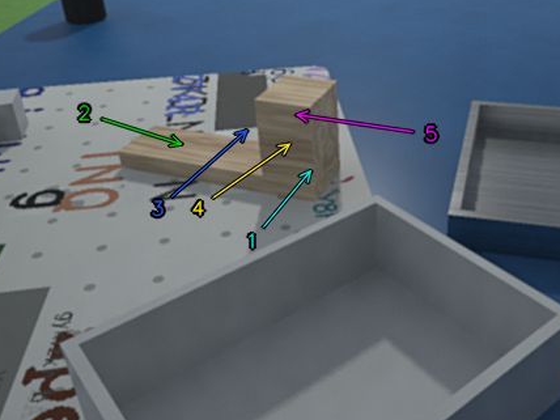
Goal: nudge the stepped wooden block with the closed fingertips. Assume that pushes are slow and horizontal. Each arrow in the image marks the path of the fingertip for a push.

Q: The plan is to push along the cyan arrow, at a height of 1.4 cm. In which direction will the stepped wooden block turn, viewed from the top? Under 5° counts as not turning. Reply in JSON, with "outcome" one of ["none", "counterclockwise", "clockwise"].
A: {"outcome": "counterclockwise"}
